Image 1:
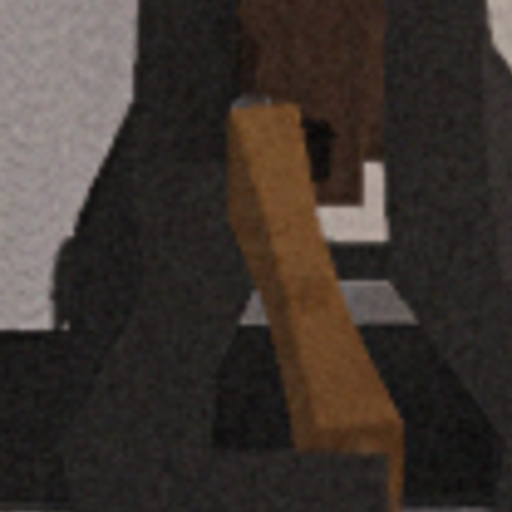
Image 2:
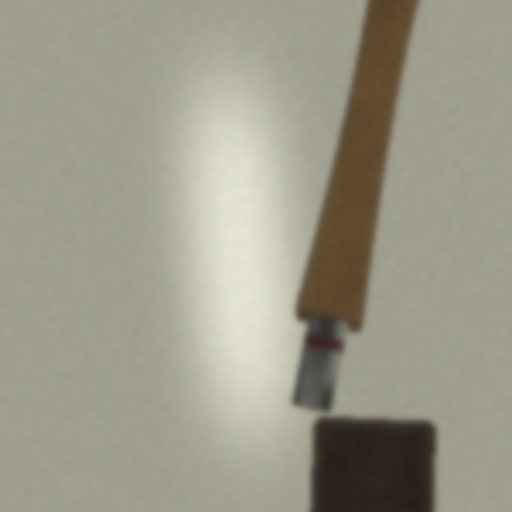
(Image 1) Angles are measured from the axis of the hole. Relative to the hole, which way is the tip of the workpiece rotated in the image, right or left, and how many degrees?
Left, 9.1 degrees
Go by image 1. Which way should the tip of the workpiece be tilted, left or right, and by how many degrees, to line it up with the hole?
Right, 9.1 degrees
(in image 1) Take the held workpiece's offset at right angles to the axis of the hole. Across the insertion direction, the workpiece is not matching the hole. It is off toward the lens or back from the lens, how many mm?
Toward the lens, 2.3 mm.
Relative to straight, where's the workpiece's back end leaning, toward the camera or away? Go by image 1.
It's leaning toward the camera.
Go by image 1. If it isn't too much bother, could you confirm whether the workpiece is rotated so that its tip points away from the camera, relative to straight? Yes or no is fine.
Yes
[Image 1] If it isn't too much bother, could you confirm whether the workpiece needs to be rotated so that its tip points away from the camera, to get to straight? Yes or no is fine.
No
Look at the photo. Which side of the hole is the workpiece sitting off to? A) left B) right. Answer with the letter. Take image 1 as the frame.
A
